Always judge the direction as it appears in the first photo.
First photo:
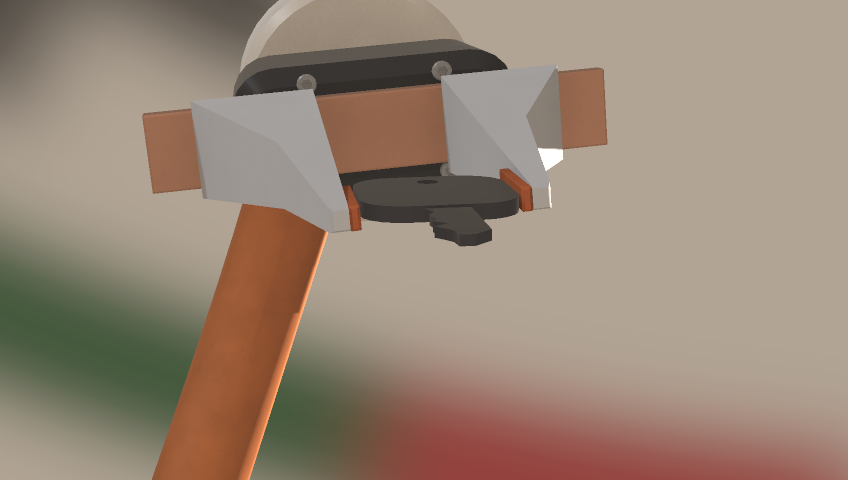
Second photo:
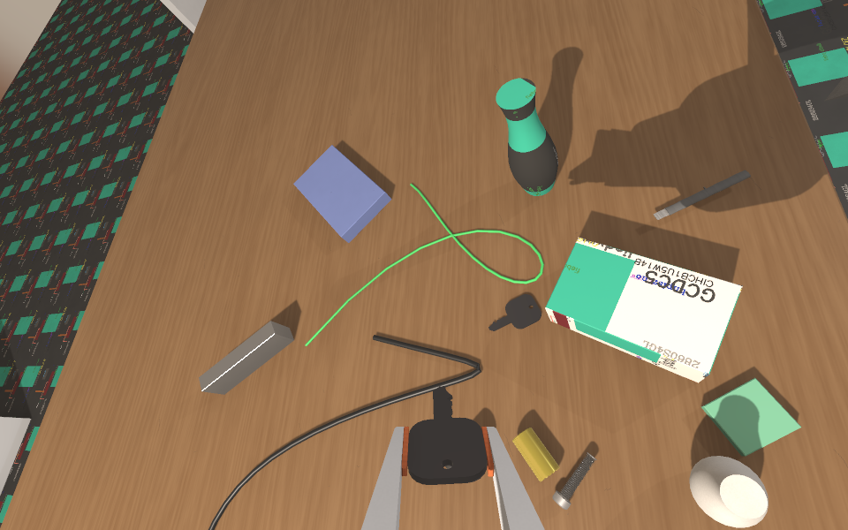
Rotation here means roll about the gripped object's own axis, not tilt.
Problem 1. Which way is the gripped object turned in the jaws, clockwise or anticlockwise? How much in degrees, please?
clockwise, 4.2 deg
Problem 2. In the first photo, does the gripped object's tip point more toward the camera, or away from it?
toward
